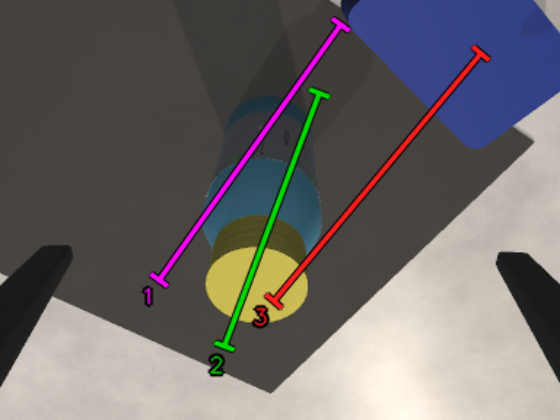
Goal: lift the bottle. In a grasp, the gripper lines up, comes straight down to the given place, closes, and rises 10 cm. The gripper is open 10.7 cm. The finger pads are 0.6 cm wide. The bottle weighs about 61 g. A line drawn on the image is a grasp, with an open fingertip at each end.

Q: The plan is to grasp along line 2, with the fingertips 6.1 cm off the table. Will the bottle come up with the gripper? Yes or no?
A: Yes
